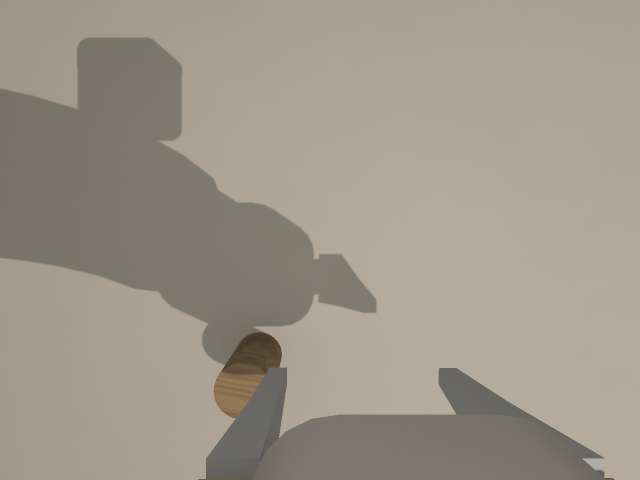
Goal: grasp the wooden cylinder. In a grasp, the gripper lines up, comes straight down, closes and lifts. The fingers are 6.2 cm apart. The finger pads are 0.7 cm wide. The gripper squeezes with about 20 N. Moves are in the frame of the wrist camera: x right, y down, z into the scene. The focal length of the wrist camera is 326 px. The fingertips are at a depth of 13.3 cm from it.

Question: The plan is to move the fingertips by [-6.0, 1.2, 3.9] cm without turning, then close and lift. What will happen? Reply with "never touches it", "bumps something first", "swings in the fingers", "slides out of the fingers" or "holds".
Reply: holds
